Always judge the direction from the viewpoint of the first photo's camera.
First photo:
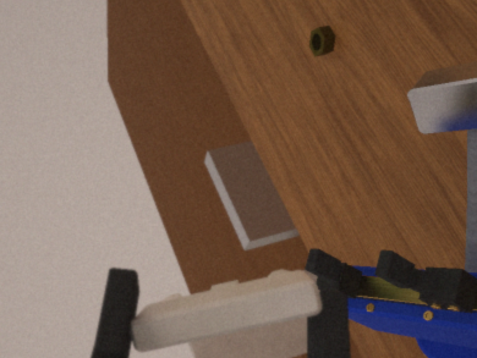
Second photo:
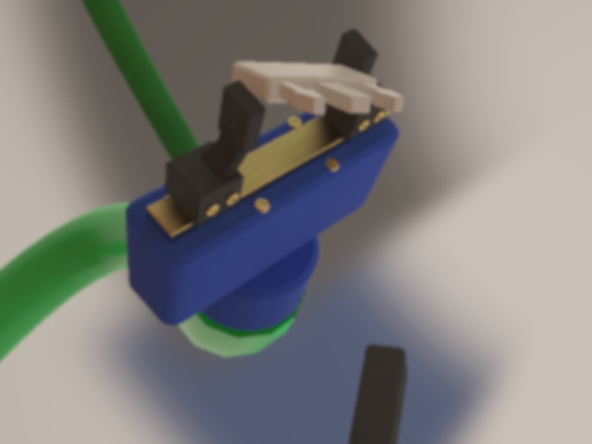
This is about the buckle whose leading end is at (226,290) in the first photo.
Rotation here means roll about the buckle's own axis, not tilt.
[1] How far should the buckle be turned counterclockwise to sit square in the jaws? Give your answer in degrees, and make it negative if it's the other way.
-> -20
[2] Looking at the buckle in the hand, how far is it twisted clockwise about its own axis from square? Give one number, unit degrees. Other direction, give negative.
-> -20
